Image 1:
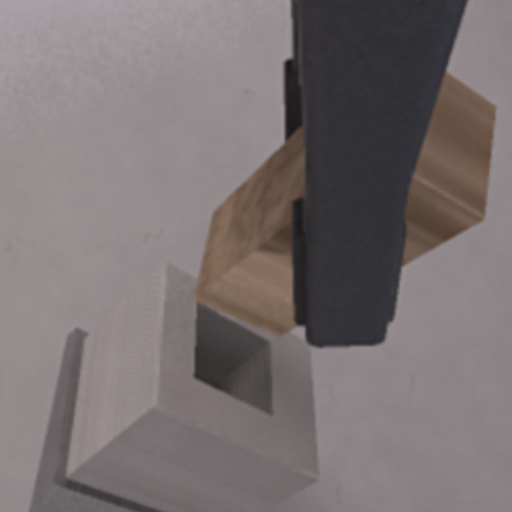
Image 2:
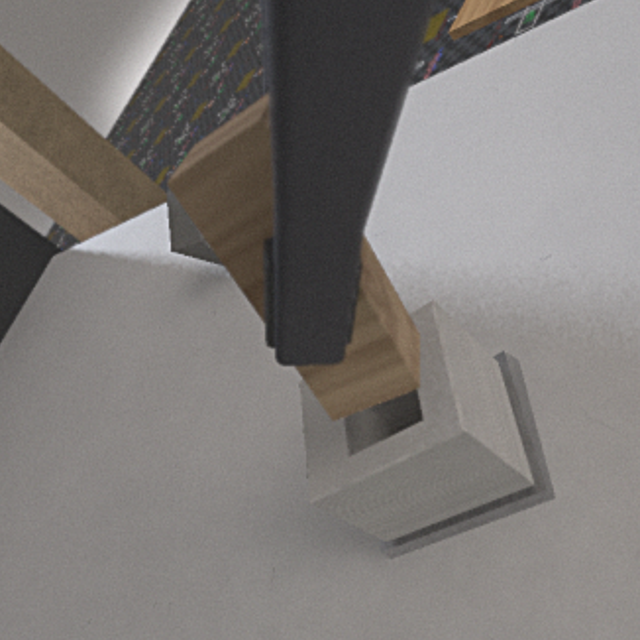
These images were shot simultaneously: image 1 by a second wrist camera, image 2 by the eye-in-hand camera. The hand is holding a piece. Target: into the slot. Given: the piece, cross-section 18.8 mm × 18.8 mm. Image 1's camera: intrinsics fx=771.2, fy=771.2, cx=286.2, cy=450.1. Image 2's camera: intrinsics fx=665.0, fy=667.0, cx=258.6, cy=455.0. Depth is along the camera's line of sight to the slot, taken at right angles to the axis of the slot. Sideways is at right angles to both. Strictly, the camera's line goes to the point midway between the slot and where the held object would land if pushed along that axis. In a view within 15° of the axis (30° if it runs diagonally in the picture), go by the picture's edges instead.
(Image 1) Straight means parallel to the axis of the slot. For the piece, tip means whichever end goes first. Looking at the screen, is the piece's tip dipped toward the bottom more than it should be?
No
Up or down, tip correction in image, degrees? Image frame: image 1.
Down 3°
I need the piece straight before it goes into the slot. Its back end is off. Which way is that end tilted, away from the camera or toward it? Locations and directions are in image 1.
Toward the camera.
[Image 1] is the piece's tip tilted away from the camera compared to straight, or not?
yes
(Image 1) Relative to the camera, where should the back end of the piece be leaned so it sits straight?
Away from the camera
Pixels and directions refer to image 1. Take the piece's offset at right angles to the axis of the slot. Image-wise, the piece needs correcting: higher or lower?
Lower
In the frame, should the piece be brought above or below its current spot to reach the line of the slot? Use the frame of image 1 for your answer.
Below
